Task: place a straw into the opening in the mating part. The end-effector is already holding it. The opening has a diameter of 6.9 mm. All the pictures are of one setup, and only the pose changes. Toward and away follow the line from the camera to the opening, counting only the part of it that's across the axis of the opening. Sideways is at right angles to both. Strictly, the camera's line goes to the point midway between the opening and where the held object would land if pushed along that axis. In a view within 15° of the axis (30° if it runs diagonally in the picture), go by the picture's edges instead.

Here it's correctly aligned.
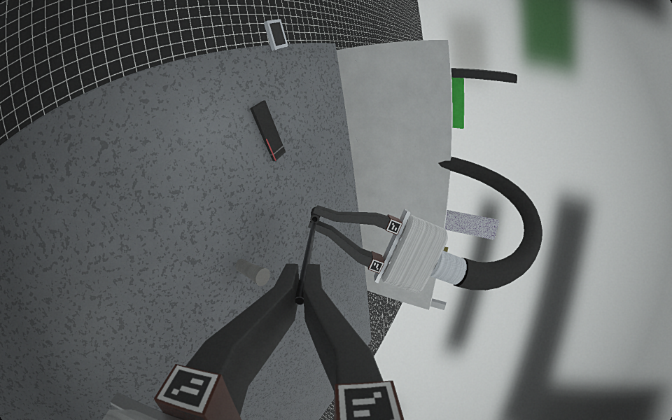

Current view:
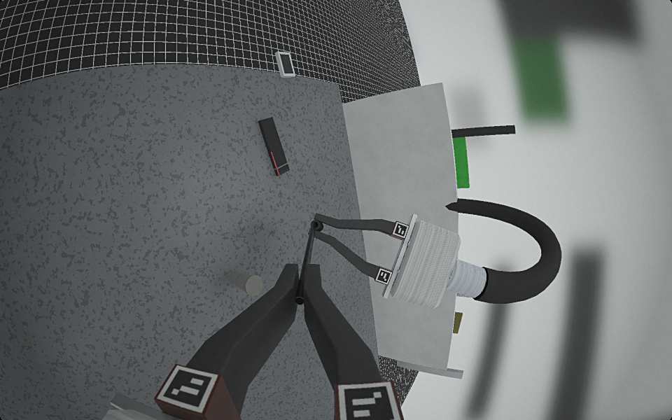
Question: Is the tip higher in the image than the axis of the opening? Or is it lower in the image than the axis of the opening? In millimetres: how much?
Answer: 0.1 mm higher
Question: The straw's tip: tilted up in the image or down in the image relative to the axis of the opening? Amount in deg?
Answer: 18° up
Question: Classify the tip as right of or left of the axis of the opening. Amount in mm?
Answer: 1.3 mm left
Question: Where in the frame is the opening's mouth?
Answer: [315, 224]
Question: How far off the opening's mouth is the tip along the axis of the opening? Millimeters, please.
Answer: Can't tell exactly when looking along the axis: about 0 to 16 mm. A look from the side would help.

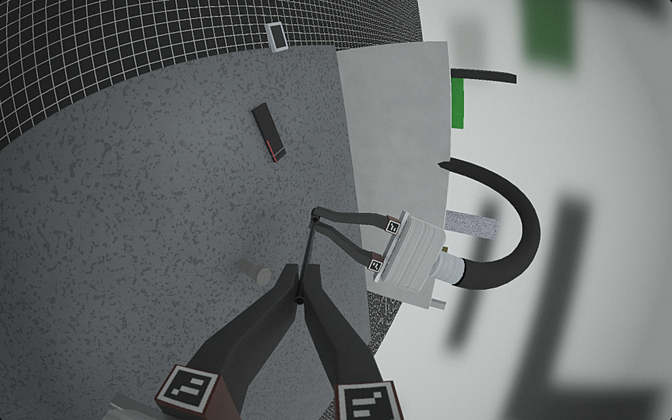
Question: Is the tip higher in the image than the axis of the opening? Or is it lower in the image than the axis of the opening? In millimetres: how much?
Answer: 1.9 mm higher
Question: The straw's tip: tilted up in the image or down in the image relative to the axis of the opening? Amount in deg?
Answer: 0°
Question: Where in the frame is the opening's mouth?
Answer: [315, 219]
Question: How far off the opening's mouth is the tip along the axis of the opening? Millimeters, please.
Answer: Can't tell exactly when looking along the axis: about 9 to 42 mm. A look from the side would help.

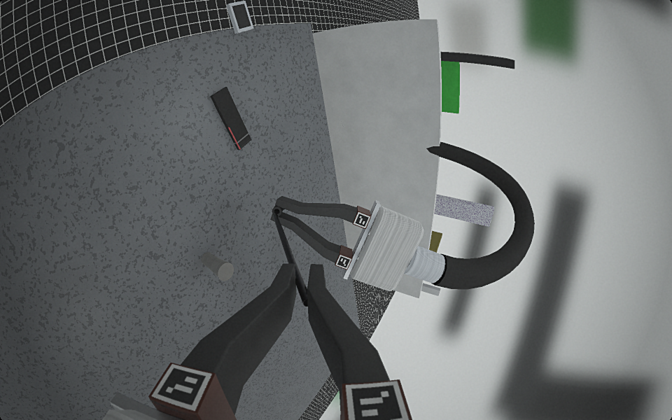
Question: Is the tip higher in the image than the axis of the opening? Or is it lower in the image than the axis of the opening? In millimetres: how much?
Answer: 2.3 mm lower
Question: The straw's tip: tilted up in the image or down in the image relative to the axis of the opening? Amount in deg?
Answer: 1° up
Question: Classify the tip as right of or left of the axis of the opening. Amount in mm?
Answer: 0.7 mm right
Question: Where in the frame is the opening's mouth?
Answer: [276, 211]
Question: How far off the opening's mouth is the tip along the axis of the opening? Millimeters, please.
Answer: Can't tell exactly from this far: about 0 to 23 mm. A closer look would settle it.

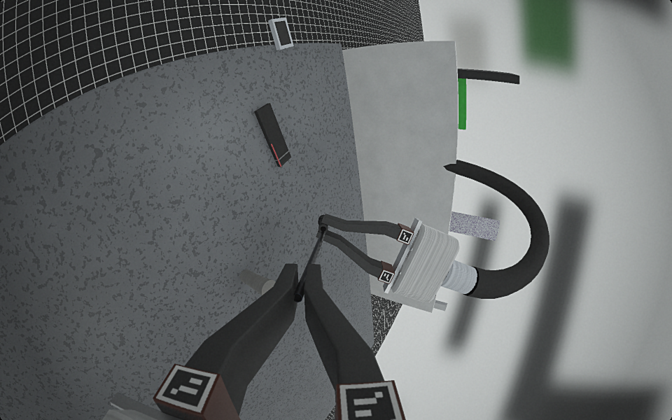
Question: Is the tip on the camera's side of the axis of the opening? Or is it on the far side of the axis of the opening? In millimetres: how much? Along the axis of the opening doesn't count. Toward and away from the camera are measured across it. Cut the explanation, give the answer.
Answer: 2.6 mm to the far side
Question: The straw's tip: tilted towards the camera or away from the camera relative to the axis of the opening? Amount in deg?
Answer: 4° away
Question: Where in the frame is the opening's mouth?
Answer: [323, 229]
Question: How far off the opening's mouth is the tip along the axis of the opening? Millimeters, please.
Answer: Can't tell exactly from this far: about 0 to 21 mm. A closer look would settle it.

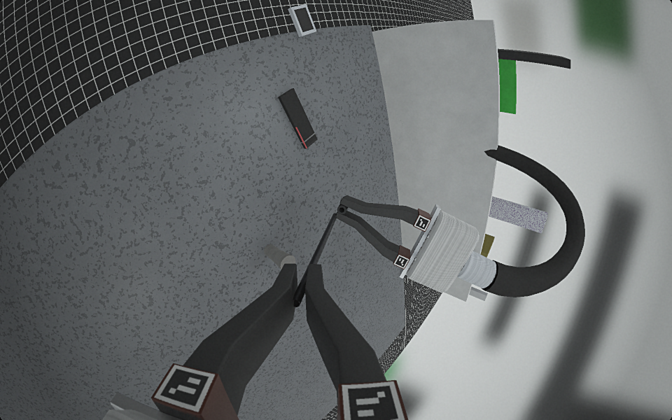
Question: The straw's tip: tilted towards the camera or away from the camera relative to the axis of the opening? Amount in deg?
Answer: 1° away
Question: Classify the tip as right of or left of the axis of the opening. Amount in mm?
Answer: 3.9 mm left
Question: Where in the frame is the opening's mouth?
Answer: [341, 210]
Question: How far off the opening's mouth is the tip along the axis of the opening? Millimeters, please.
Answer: Can't tell exactly from this far: about 7 to 39 mm. A closer look would settle it.

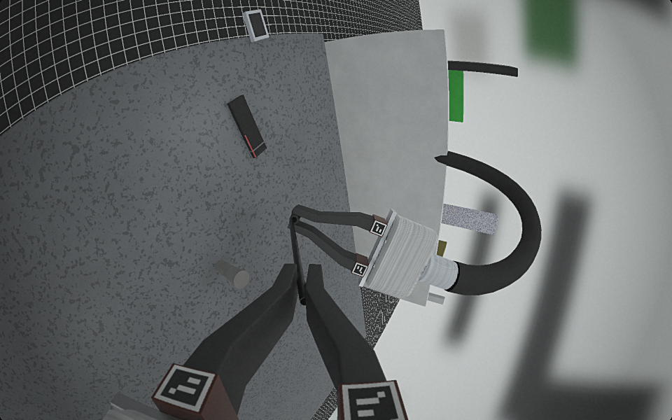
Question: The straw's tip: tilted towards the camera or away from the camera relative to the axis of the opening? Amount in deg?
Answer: 5° away
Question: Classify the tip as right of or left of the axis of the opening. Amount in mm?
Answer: 1.8 mm left
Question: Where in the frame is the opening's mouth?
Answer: [294, 219]
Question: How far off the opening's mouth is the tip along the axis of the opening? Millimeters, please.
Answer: Can't tell exactly from this far: about 0 to 20 mm. A closer look would settle it.

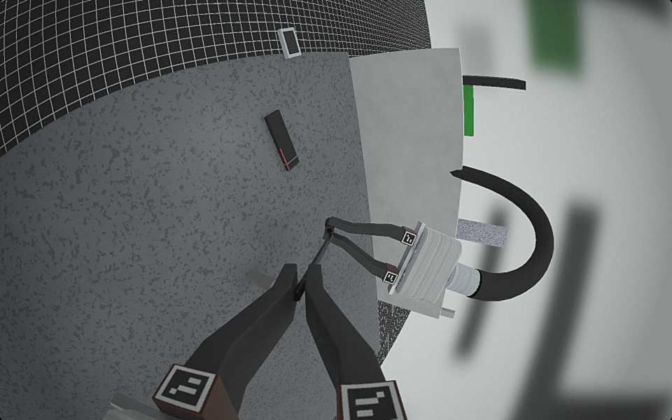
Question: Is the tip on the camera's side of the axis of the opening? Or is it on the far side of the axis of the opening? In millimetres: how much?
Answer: 0.2 mm to the far side
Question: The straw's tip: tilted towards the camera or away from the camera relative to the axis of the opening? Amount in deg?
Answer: 3° away
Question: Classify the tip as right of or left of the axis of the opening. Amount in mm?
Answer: 2.3 mm right
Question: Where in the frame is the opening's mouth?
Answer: [329, 230]
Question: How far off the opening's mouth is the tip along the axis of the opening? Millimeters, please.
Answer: Can't tell exactly from this far: about 0 to 32 mm. A closer look would settle it.
